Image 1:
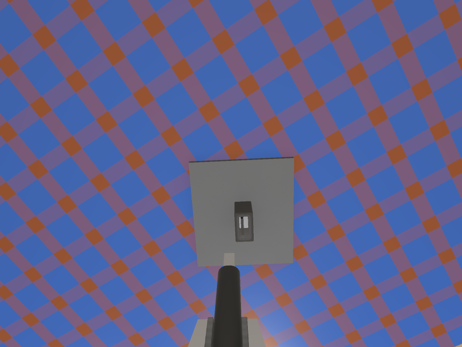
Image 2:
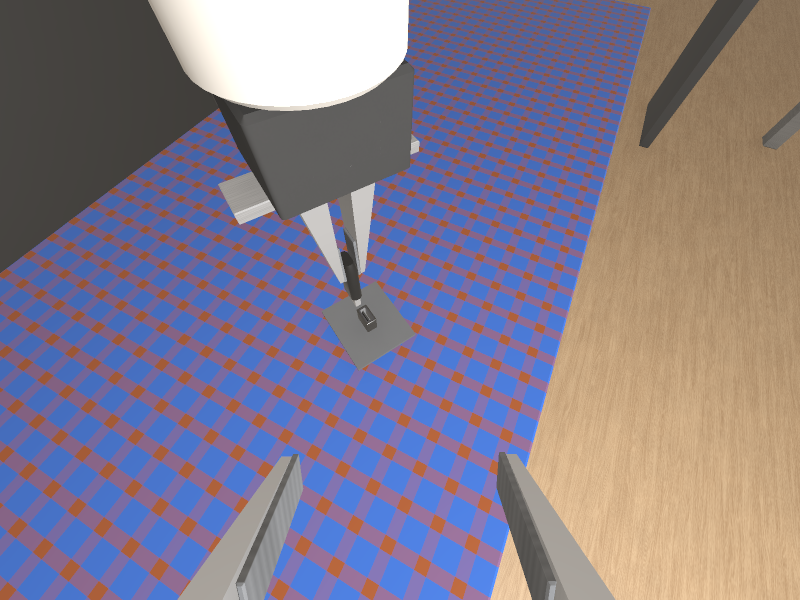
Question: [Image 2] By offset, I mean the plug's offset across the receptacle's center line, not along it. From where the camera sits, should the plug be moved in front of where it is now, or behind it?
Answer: behind
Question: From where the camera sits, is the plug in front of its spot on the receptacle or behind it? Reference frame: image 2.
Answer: in front
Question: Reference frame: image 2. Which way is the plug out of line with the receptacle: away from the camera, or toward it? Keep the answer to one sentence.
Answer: It is out of line toward the camera.
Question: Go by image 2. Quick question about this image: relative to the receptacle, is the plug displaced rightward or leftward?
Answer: It's displaced leftward.
